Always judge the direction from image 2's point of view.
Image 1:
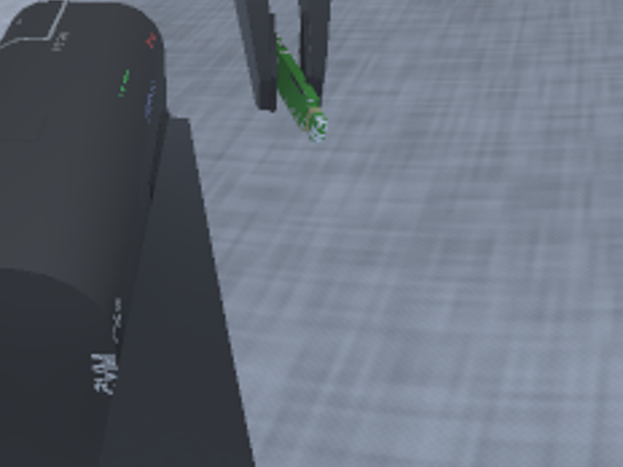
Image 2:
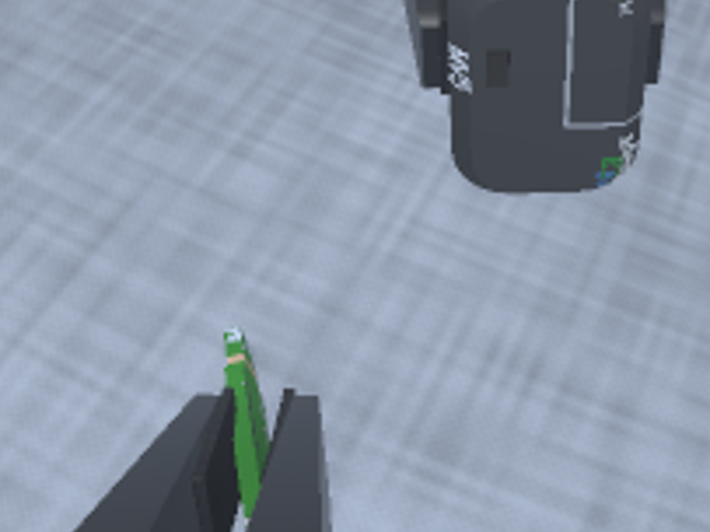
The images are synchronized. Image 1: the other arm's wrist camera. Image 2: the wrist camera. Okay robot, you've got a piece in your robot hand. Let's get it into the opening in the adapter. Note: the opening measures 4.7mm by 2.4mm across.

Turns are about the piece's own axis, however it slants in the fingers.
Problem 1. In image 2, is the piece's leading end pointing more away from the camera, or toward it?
Away
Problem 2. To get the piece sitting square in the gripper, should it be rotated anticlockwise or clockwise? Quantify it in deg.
Clockwise, 10°
